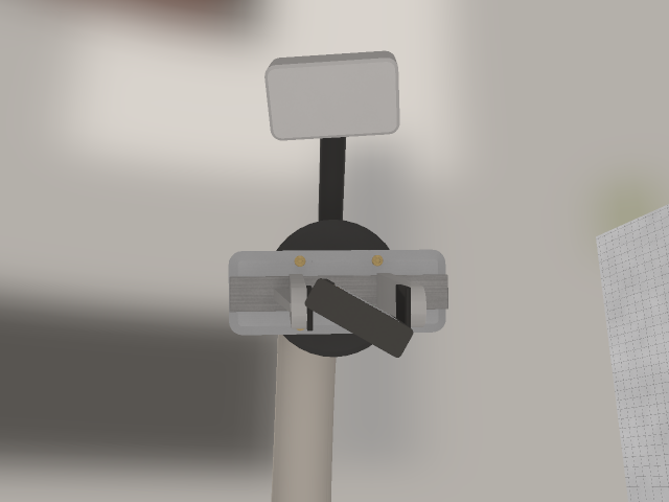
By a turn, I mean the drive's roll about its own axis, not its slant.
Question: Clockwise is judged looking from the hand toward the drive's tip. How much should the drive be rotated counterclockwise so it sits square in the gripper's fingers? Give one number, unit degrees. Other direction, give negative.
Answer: -30
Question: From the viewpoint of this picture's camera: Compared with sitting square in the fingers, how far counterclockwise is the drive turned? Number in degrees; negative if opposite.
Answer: -30
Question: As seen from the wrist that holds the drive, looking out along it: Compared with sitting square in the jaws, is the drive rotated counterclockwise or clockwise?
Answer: counterclockwise
